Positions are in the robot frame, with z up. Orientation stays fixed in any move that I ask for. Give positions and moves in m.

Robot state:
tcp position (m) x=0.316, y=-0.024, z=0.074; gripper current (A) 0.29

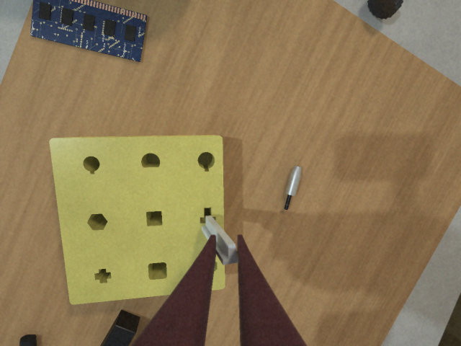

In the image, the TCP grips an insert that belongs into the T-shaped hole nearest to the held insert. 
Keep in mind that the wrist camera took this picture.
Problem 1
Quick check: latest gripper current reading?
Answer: 0.29 A
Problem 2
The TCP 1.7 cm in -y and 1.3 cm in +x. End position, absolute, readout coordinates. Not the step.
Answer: x=0.329, y=-0.041, z=0.074
